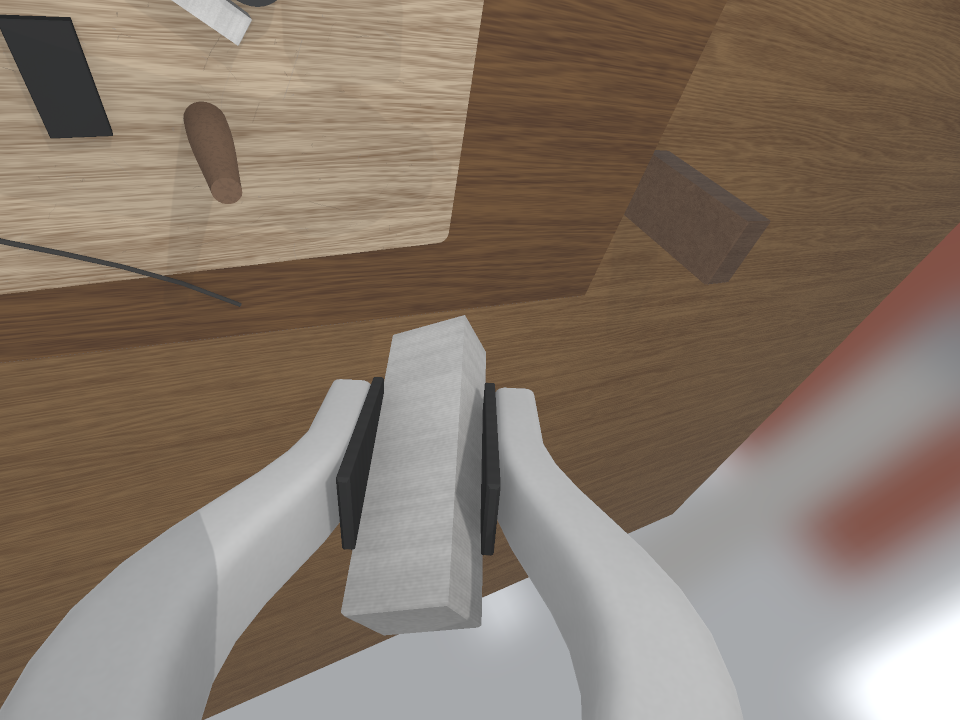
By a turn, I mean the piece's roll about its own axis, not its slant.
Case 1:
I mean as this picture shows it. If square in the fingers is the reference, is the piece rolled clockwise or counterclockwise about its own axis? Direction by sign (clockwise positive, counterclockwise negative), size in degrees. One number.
-25
